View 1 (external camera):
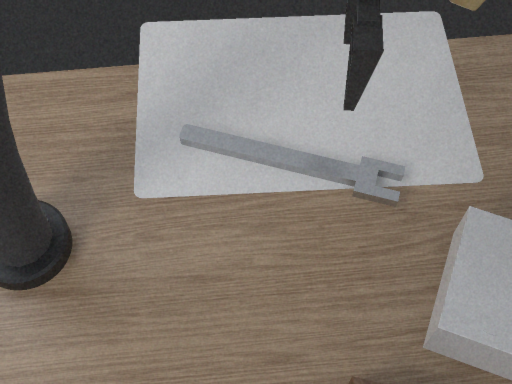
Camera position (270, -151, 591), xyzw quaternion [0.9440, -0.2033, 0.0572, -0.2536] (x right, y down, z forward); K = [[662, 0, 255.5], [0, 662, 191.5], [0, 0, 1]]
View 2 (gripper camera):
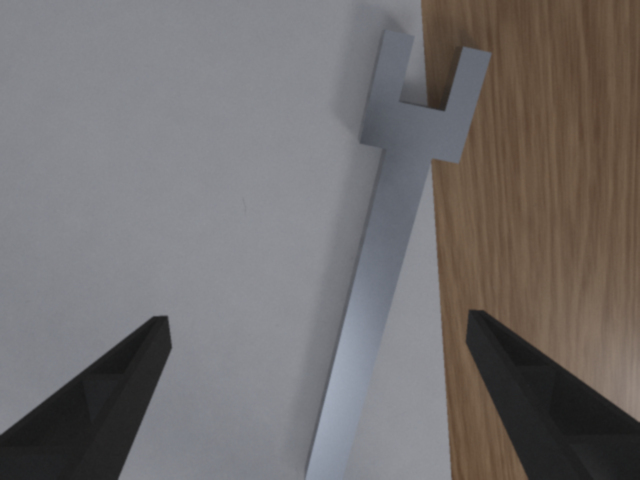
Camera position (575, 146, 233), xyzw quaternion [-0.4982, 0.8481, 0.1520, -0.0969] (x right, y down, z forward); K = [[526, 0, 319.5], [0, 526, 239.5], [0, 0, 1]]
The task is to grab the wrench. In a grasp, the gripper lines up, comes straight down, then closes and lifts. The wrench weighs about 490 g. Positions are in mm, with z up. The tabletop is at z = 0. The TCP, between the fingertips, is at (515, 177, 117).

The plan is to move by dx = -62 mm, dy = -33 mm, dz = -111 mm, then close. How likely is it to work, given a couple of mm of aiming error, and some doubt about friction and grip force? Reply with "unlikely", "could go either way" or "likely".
unlikely

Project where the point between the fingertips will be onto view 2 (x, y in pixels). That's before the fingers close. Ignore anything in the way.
(438, 278)
